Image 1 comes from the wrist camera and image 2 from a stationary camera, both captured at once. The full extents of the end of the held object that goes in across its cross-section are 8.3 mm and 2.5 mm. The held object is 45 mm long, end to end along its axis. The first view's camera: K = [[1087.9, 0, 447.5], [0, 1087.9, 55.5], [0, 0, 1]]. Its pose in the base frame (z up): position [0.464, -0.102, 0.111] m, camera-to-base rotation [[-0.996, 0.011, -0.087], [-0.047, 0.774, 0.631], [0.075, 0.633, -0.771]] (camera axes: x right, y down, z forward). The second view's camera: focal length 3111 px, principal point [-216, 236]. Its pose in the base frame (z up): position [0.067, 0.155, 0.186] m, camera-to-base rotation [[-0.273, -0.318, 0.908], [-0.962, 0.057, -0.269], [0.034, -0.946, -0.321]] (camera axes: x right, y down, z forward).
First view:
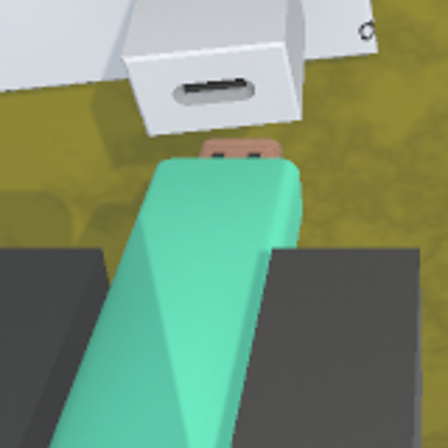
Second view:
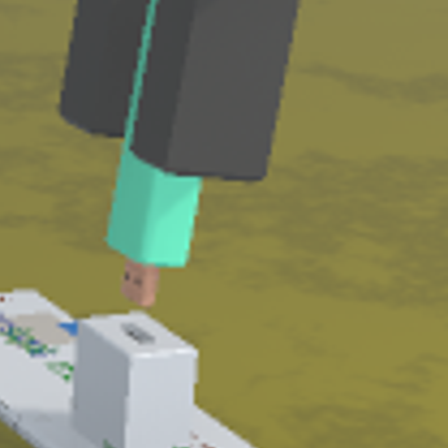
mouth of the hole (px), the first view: [213, 92]
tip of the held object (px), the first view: [242, 147]
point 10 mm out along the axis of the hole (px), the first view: [204, 157]
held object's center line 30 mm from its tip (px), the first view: [182, 362]
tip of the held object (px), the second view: [136, 300]
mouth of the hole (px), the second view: [136, 333]
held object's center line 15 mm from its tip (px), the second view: [154, 204]
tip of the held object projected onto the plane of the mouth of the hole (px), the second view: [133, 341]
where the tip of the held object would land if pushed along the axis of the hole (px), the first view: [246, 105]

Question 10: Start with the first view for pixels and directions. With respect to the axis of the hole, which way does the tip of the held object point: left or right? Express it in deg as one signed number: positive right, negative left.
6

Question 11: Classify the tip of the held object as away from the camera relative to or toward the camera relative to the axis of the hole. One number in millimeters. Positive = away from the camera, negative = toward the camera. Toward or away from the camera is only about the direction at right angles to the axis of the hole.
1

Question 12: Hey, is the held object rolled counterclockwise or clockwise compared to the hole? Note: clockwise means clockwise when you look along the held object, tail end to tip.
clockwise

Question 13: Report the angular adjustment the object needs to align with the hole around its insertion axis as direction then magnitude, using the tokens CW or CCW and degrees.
CCW 4

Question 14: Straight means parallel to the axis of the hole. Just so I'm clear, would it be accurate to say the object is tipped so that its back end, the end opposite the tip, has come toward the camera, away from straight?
Yes

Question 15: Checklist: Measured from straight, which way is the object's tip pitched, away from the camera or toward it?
The tip is pitched 8° away from the camera.

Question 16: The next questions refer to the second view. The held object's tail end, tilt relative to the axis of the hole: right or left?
right

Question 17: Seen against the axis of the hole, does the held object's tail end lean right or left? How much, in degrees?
right, 6°

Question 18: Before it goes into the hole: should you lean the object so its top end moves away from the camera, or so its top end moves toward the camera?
toward

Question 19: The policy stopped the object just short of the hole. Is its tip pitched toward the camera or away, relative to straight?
Its tip is pitched toward the camera.
